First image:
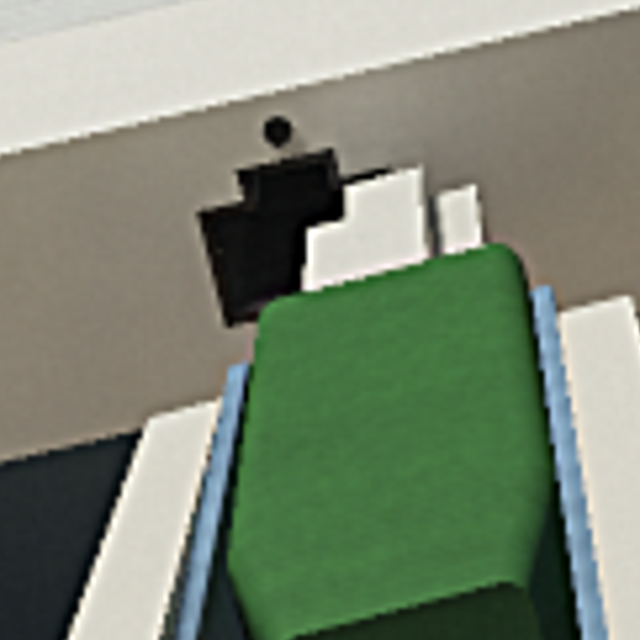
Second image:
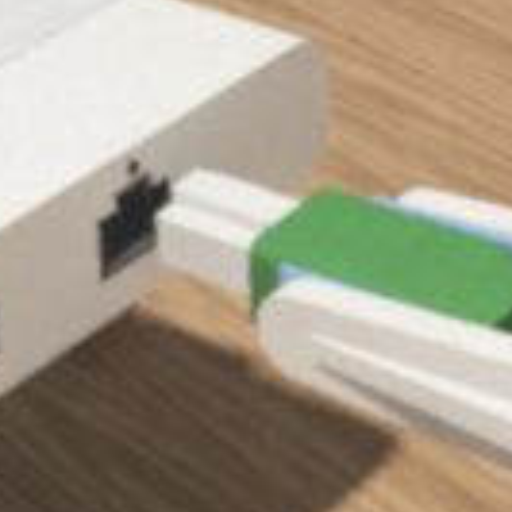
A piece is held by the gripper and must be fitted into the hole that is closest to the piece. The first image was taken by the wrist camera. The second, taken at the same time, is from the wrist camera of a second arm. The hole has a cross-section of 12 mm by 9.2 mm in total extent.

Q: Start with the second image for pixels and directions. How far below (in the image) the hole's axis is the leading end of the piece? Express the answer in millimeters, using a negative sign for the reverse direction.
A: -3.5

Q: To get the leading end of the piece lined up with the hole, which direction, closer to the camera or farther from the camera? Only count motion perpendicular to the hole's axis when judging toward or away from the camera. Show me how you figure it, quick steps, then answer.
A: The second image: leading end at [186, 216], hole at [135, 228]
The first image: leading end at [403, 251], hole at [306, 247]
Let g be the gap along the axis, d the offset away from the second image's camera, and s the offset downward in the second image
s ≈ -3.5 mm
In the second image it looks 5.2 mm out along the axis: 0.82 g + 0.57 d = 5.2
In the first image it looks 6.6 mm across the axis (right is positive): 0.95 d - 0.32 s = 6.6
Solving: g = 2.3 mm, d = 5.8 mm
Final answer: Closer

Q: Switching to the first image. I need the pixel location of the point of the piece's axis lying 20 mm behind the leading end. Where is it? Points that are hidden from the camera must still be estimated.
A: [409, 402]

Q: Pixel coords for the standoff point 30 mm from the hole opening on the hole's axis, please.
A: [279, 491]

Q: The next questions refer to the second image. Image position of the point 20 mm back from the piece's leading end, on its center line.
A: [323, 266]

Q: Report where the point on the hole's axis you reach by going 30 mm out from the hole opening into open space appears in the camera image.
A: [342, 307]

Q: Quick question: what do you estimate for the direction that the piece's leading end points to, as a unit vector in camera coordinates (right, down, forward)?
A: [-0.74, -0.27, 0.62]

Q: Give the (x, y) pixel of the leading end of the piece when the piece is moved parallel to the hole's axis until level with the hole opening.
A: [170, 211]

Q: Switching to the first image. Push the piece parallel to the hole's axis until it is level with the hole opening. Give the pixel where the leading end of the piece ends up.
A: [403, 236]

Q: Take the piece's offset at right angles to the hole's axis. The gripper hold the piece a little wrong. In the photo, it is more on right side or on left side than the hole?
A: Right side
